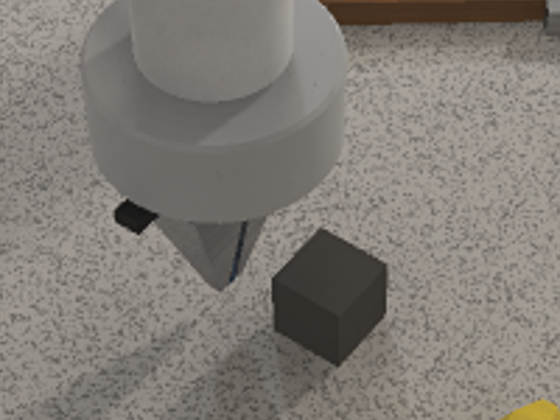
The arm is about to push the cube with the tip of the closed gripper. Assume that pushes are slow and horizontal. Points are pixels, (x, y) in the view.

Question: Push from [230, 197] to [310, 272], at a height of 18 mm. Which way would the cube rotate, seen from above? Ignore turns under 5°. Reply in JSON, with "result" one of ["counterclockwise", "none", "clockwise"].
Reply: {"result": "none"}
